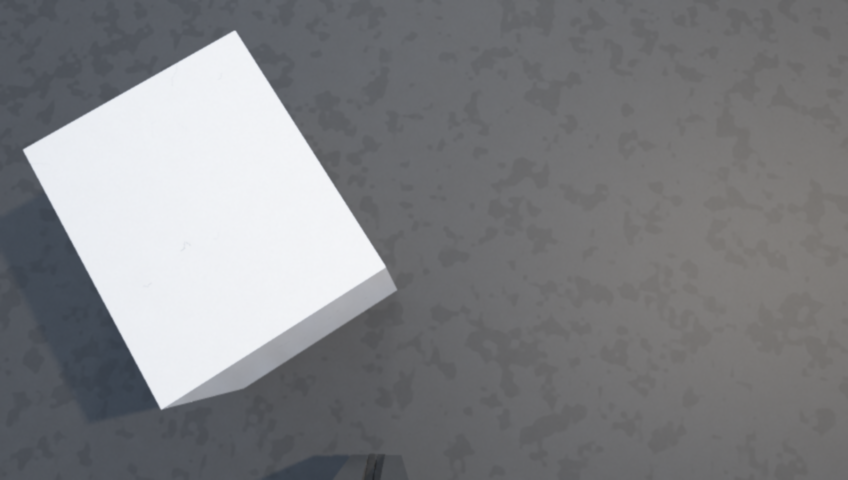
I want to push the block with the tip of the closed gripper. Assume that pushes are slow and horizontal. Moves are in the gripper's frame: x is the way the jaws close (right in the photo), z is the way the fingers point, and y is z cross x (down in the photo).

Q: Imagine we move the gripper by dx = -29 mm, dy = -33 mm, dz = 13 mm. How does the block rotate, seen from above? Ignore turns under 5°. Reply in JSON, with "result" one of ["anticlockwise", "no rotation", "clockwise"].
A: {"result": "clockwise"}
